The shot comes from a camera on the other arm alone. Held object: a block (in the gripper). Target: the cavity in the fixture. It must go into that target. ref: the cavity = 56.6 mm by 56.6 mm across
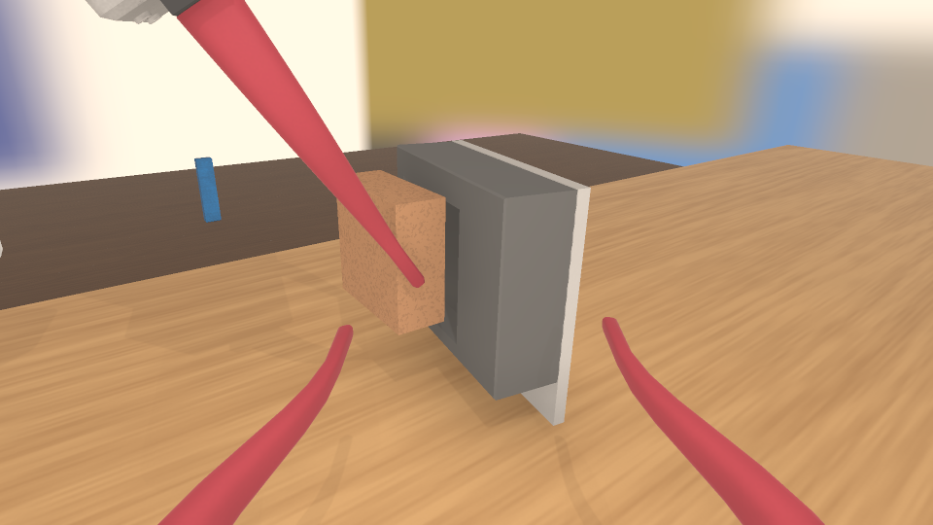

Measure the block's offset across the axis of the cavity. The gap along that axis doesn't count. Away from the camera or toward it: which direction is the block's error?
Away from the camera.
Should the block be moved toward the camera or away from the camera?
toward the camera
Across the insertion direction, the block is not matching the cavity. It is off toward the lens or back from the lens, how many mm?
Back from the lens, 3.7 mm.
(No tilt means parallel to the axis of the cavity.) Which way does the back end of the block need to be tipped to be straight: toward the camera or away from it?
The back end needs to be tipped away from the camera.
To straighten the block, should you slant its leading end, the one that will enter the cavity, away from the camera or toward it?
toward
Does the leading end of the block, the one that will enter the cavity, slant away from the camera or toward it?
away
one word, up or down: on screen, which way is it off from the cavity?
up
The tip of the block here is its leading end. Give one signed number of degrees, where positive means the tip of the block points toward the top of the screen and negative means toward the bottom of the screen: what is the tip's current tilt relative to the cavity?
3
